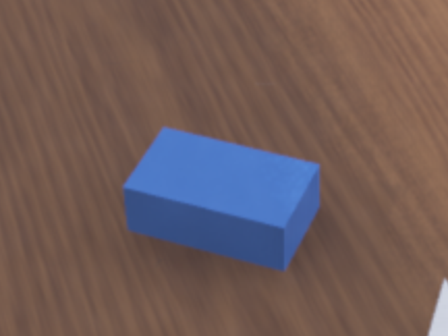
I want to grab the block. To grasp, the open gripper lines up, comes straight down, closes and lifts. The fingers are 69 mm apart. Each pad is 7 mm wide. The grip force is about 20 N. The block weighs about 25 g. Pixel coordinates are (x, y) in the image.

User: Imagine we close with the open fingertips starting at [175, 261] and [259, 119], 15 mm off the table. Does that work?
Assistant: Yes
